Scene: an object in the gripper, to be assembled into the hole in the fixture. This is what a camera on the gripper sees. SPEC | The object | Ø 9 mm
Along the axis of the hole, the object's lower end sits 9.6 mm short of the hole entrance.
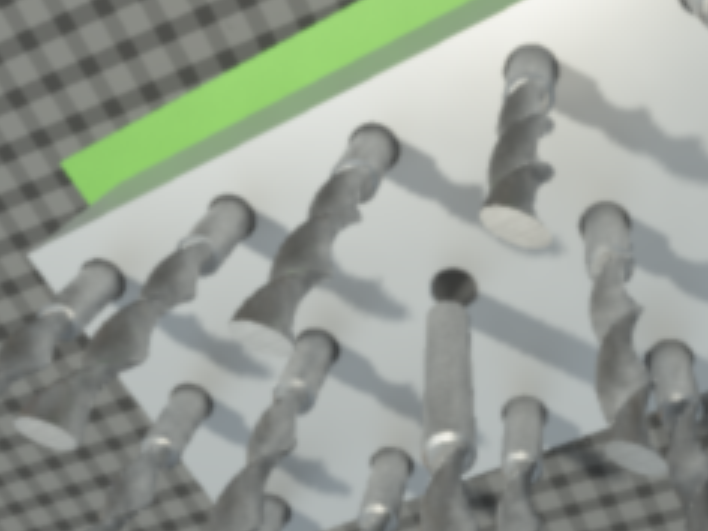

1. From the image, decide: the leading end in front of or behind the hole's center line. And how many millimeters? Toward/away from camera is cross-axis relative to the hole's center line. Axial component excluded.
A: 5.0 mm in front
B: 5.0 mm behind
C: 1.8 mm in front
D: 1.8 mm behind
D

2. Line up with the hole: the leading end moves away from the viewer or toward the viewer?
toward

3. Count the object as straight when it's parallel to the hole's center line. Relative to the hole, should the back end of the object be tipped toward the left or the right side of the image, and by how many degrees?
Toward the left side, 6.2 degrees

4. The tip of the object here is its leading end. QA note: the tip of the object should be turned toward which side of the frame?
Right

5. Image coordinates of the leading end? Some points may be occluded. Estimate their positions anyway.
(447, 318)

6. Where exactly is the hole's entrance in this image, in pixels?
(453, 290)

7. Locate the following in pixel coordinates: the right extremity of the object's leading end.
(464, 320)

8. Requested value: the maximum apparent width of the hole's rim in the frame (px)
46 px

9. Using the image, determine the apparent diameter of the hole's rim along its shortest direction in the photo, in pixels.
40 px

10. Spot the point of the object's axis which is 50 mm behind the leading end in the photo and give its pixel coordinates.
(449, 467)

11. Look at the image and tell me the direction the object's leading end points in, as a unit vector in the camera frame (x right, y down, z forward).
[-0.02, -0.44, 0.90]

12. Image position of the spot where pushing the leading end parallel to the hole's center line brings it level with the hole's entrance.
(452, 297)

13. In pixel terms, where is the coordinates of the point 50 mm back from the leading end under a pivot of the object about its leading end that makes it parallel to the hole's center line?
(415, 464)
